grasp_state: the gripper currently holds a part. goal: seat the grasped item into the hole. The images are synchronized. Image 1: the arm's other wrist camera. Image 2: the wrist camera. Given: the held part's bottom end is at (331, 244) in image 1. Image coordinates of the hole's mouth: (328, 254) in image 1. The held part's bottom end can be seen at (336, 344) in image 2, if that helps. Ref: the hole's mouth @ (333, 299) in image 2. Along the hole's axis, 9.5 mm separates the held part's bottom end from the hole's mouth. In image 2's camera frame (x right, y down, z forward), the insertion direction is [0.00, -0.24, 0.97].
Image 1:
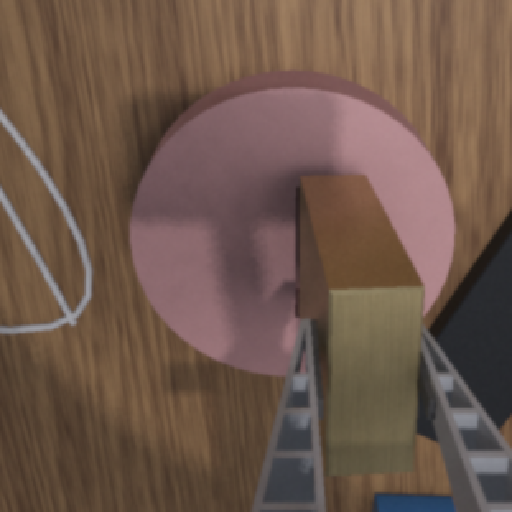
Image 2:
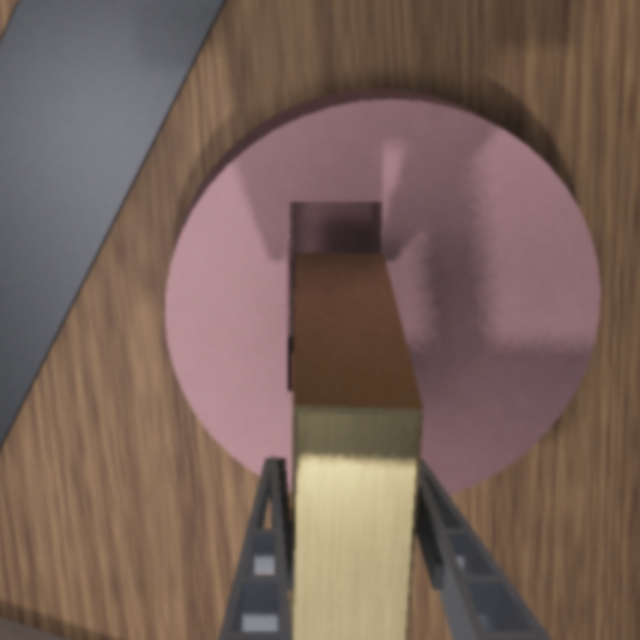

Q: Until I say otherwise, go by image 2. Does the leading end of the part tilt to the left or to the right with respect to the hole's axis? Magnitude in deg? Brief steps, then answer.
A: Leading end at (336, 344)
50 mm back along its center line: (345, 449)
If it were straight, that would be at (360, 436)
The difference has a component of 17.8 px to the left
At about 4.64 px/mm, that's 17.8 / 4.64 = 3.8 mm
Its tail end leans asin(3.8 / 50) = 4° that way, so its leading end points to the right
=> 4° right

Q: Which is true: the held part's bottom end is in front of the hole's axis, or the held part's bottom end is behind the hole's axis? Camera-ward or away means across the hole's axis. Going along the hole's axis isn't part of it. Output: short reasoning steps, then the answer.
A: Image 2: leading end at (336, 344), hole at (333, 299)
Image 1: leading end at (331, 244), hole at (328, 254)
Let g be the gap along the axis, d the offset away from image 2's camera, and s the offset to the right in image 2
s ≈ -2.6 mm
In image 2 it looks 12.0 mm out along the axis: 0.36 g + 0.93 d + 0.01 s = 12.0
In image 1 it looks -3.4 mm out along the axis: 0.51 g - 0.85 d + 0.12 s = -3.4
Solving: g = 9.4 mm, d = 9.3 mm
=> behind

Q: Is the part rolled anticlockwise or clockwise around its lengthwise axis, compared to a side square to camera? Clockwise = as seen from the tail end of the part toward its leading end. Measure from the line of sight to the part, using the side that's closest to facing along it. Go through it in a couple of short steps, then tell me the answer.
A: Across its leading end, its midline runs from (296, 343) to (375, 345)
Square to the camera, that would run from (296, 347) to (375, 341)
So it's rolled about 6° clockwise
=> clockwise

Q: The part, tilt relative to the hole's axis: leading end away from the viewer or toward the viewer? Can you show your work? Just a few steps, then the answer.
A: Leading end at (336, 344)
50 mm back along its center line: (345, 449)
If it were straight, that would be at (360, 436)
The difference has a component of 8.6 px away from the viewer
At about 4.18 px/mm, that's 8.6 / 4.18 = 2.1 mm
Its tail end leans asin(2.1 / 50) = 2° that way, so its leading end points toward the viewer
=> toward

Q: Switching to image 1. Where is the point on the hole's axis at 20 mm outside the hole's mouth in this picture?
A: (332, 284)

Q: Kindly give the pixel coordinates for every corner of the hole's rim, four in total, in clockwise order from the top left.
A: (295, 187), (365, 187), (359, 317), (294, 317)

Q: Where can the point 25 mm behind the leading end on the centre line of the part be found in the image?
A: (341, 279)

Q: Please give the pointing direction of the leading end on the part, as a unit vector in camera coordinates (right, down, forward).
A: [-0.06, -0.27, 0.96]

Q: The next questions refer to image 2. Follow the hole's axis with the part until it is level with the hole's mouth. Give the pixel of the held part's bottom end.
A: (332, 331)

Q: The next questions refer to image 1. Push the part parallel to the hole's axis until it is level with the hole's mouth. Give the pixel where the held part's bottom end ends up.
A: (329, 231)

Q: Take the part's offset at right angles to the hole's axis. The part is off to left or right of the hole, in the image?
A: Right

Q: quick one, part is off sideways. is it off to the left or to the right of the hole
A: to the right
